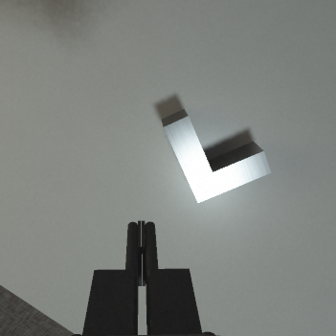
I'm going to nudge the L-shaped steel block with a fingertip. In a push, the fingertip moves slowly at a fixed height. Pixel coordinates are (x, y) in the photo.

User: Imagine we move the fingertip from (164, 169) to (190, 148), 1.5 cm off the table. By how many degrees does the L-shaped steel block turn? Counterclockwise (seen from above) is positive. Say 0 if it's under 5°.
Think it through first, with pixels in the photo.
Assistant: In the photo, it goes mostly right.
The center of mass is at (208, 160).
The push's line passes above the center of mass.
Pushing right, above the center of mass, turns it clockwise.
Answer: -22
